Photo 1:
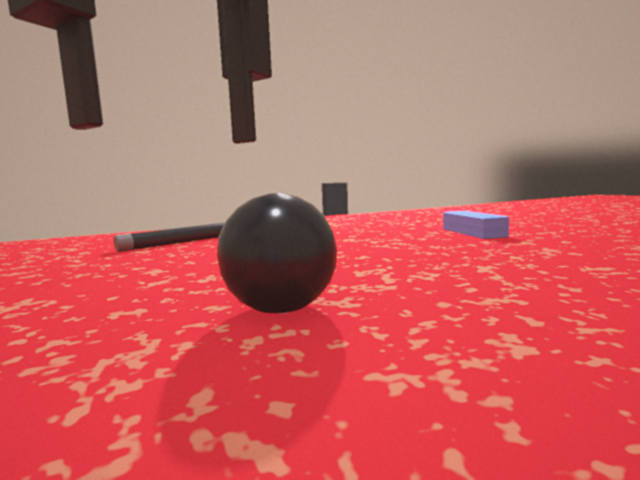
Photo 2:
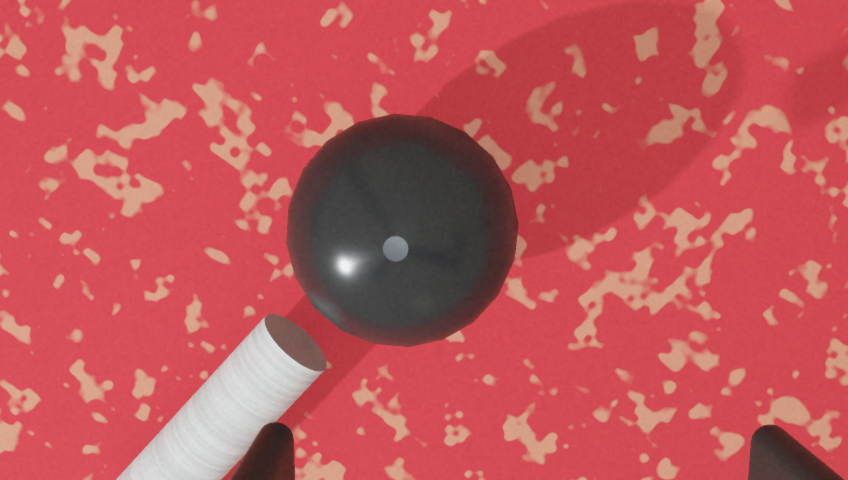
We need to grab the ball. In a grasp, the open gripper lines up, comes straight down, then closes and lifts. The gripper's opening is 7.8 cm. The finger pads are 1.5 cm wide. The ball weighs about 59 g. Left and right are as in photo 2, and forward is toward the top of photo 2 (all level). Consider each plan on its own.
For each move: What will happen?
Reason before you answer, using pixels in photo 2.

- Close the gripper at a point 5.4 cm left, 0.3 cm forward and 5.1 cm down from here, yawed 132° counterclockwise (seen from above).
Open fingertips: [170, 239] and [386, 461]
Their height above the table: 3.3 cm
Way in: clear.
Between the pads: nothing. They close 0.8 cm to the side of it.
Answer: The fingers miss it, and close on air.

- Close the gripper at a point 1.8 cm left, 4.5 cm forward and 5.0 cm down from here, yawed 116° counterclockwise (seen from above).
Open fingertips: [348, 34] and [492, 327]
Their height above the table: 3.5 cm
Way in: clear.
The fingers overlap it by 2.3 cm from their tips.
Width at the pads: 5.3 cm
Once gripped, the pads press on it about 15° from head-on.
Weight: about 59 g
Center of mass: [402, 230], 1.0 cm horizontally from the middle of where it's gripped
The pads can hold that.
Answer: It's held firmly, and lifts cleanly.

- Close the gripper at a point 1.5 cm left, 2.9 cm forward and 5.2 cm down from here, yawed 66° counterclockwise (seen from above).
Open fingertips: [372, 388] and [501, 100]
Their height above the table: 3.3 cm
Way in: clear.
The fingers overlap it by 2.5 cm from their tips.
Width at the pads: 5.4 cm
Once gripped, the pads press on it about 15° from head-on.
Weight: about 59 g
Center of mass: [402, 230], 0.9 cm horizontally from the middle of where it's gripped
The pads can hold that.
Answer: It's held firmly, and lifts cleanly.
